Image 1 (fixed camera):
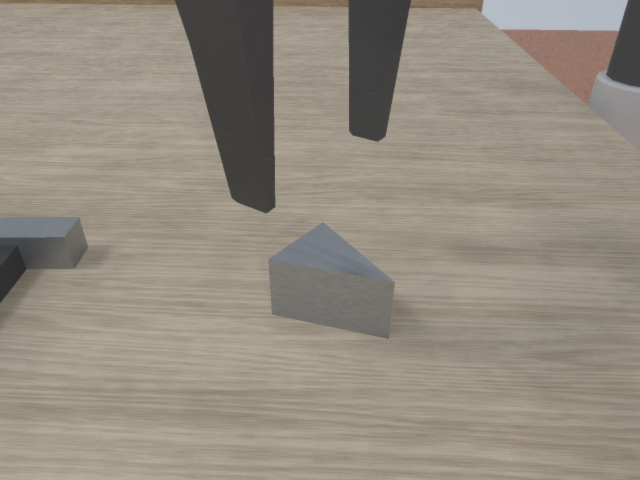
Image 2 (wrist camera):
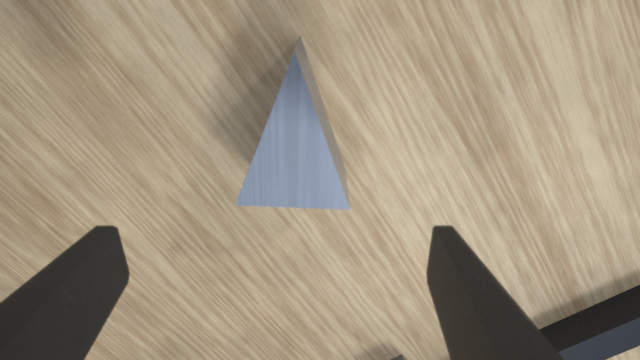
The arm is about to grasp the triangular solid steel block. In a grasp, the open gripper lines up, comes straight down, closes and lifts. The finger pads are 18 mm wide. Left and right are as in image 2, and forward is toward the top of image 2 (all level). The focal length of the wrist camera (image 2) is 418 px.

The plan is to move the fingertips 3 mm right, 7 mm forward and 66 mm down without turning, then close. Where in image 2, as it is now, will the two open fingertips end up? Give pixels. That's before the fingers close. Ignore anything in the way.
(200, 133) and (401, 133)

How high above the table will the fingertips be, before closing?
7 mm

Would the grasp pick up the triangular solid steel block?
Yes.

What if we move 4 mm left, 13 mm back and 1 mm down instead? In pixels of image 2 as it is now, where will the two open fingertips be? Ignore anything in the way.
(120, 287) and (407, 288)

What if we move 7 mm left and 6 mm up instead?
(85, 264) and (405, 264)
